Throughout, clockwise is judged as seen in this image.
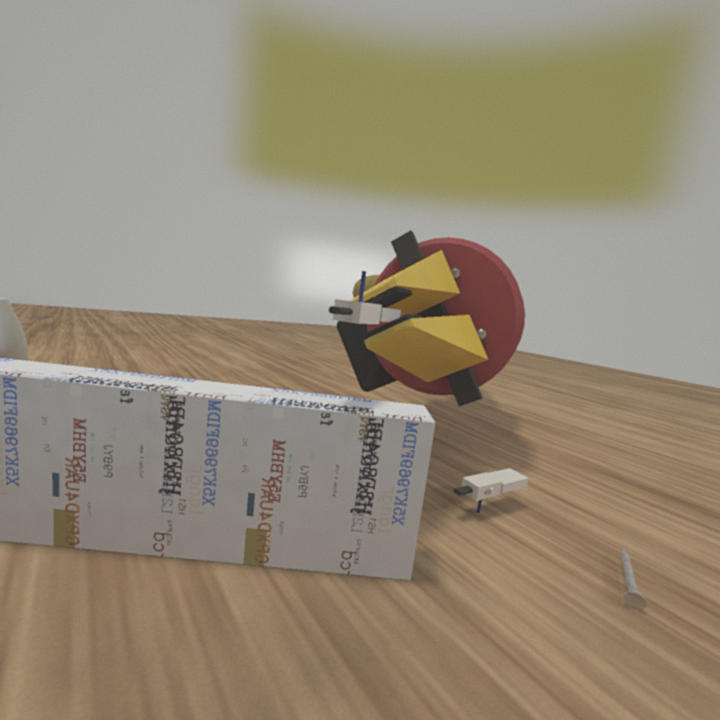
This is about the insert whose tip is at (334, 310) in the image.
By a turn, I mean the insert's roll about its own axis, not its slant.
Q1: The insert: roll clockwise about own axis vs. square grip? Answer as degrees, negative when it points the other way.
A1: 31

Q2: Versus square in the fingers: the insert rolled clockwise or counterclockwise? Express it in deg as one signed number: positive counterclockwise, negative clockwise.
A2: -31
